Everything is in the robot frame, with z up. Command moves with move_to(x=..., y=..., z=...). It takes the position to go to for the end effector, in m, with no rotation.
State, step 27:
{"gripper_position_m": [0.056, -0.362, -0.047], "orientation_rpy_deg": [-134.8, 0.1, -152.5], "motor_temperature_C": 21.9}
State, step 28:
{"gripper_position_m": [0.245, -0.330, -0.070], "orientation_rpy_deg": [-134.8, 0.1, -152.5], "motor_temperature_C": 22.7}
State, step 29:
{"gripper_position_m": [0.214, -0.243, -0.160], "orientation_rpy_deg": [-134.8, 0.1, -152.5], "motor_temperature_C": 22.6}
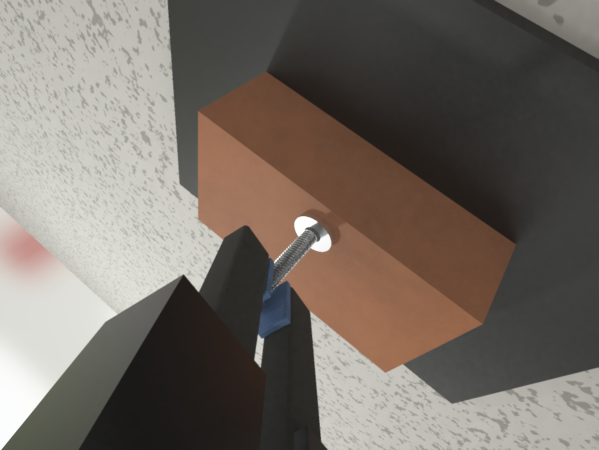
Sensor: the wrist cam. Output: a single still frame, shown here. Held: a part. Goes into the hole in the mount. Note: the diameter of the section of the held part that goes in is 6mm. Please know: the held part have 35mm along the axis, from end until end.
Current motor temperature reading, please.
22.6 C
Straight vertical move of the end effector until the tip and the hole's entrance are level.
move_to(x=0.214, y=-0.243, z=-0.161)
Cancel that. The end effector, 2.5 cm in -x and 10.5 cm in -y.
move_to(x=0.189, y=-0.348, z=-0.160)
